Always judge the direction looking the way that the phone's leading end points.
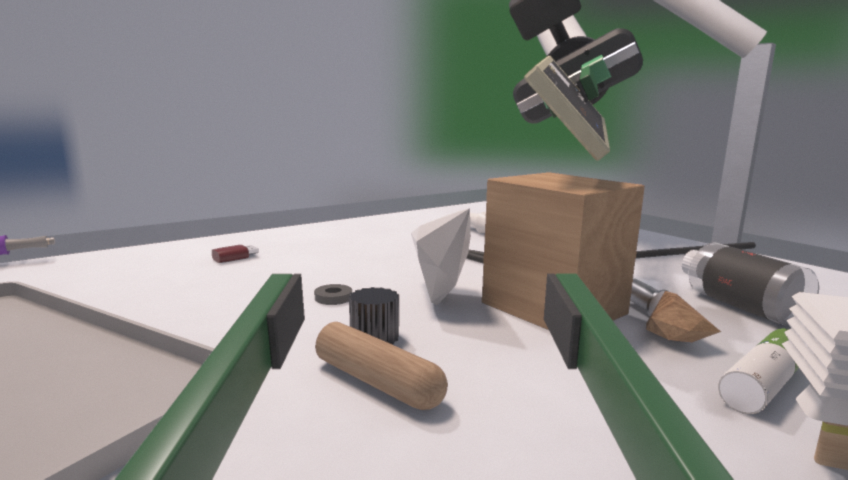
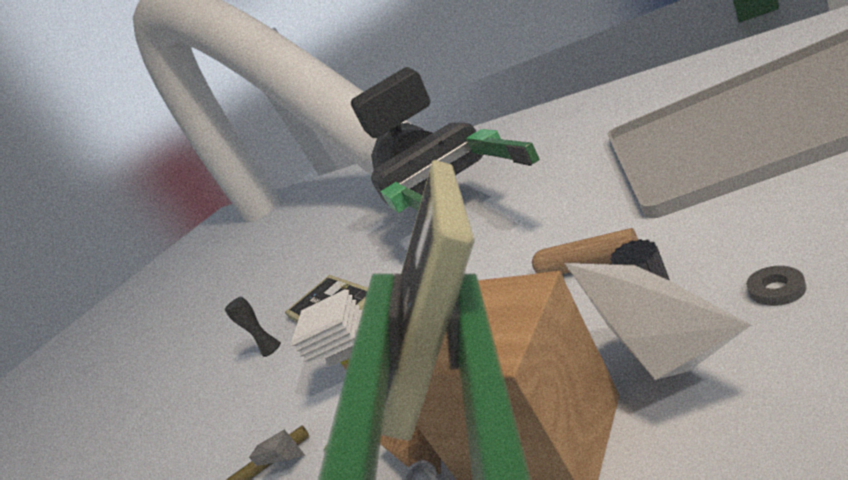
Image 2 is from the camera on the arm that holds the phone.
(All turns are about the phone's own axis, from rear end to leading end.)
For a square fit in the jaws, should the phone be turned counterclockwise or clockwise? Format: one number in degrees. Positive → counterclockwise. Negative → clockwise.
+15.4
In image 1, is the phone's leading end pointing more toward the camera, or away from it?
Toward
